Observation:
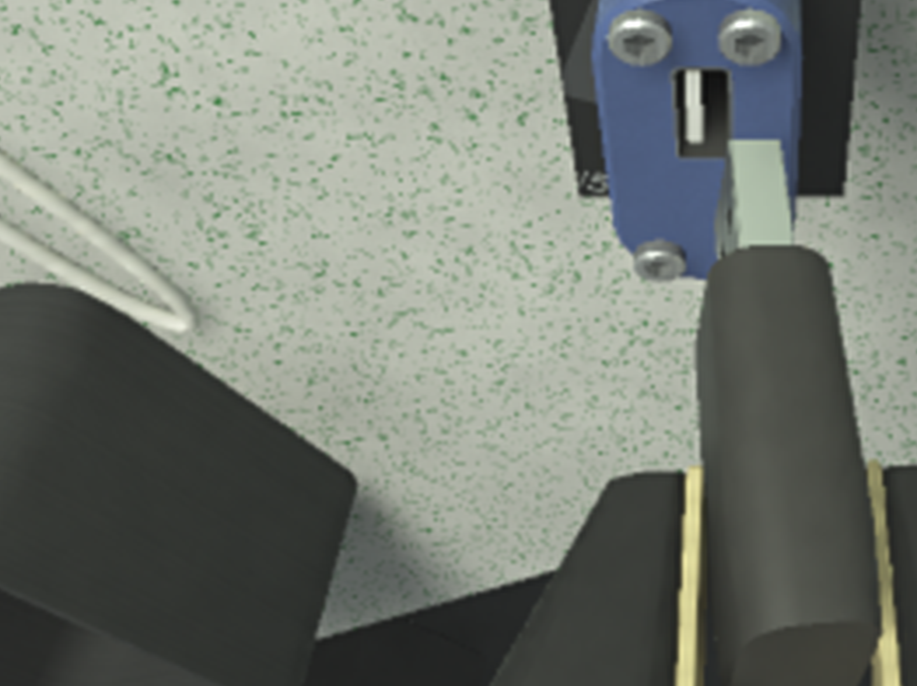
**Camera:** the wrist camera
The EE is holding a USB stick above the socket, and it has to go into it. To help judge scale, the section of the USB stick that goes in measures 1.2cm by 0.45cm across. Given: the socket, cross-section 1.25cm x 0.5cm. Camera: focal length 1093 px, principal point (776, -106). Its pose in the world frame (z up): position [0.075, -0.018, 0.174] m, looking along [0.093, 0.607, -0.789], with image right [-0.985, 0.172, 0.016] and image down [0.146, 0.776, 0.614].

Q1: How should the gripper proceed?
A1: Swing the USB stick's tail end 6° left, pivoting on its tip. Twist it 7° counterclockwise, as seen from its tail end. Move the USB stick 4.1 mm left and 1.2 mm away from the camera. Then slide it straight in.
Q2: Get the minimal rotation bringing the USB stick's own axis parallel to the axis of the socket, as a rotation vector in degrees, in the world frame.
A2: [1, 5, 0]
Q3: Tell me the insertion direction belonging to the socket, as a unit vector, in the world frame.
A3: [0.00, 0.00, -1.00]
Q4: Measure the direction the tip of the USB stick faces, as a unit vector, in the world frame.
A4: [0.10, -0.02, -1.00]
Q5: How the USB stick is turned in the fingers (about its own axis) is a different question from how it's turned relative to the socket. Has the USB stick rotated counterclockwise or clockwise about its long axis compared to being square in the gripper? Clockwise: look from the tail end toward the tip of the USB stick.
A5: Clockwise
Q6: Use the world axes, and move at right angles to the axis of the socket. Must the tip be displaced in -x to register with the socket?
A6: No
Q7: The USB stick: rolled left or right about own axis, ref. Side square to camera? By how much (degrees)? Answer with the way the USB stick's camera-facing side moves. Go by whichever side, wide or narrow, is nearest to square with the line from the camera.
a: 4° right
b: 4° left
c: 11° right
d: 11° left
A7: c
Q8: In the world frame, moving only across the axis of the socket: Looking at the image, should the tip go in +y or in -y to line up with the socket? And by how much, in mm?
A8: +y, 0.3 mm
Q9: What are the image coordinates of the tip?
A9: (745, 181)
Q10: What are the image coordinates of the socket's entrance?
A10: (703, 115)
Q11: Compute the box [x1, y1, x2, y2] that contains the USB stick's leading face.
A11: [713, 137, 780, 223]
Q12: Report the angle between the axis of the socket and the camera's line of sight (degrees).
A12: 49°
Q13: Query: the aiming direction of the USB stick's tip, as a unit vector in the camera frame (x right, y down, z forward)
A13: [-0.11, -0.61, 0.78]
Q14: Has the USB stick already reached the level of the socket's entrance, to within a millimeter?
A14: No
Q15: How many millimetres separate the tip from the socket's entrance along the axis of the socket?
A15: 8.6 mm
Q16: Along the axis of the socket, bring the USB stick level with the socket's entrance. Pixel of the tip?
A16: (746, 107)
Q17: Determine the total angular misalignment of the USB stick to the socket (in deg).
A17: 6°
